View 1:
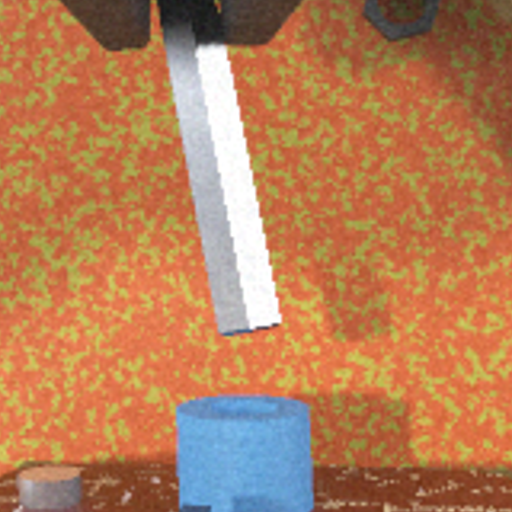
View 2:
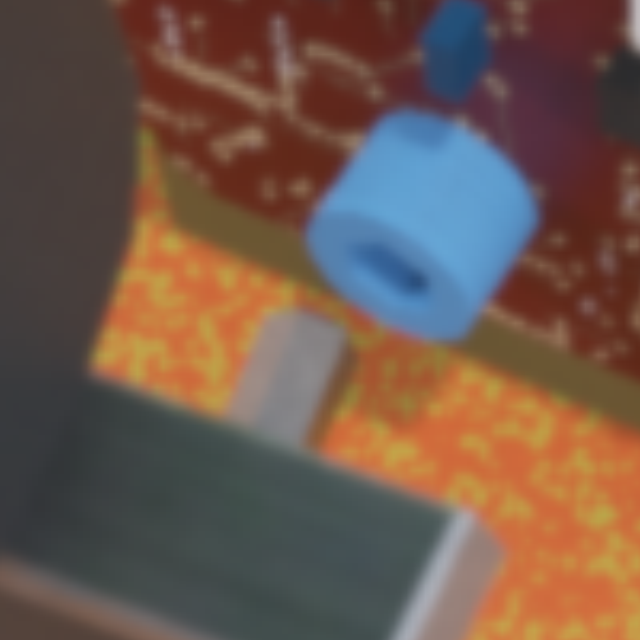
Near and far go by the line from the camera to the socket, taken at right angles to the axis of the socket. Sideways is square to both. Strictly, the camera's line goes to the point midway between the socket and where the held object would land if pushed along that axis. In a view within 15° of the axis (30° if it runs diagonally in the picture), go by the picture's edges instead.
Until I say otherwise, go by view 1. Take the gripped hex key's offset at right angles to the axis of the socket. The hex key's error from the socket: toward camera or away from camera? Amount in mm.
Toward camera, 2.7 mm.
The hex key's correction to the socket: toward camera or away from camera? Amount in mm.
Away from camera, 2.7 mm.
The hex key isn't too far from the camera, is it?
No, it isn't.
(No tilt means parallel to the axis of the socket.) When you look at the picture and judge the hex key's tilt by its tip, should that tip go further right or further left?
The tip should go further left.
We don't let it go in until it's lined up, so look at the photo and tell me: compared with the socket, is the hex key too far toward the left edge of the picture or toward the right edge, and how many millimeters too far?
Toward the right edge, 1.2 mm
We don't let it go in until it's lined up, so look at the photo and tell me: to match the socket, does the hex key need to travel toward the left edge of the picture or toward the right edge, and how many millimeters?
Toward the left edge, 1.2 mm
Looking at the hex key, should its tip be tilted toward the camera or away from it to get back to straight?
away
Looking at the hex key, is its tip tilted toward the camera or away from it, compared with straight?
toward
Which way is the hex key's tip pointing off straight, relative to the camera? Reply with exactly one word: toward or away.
toward
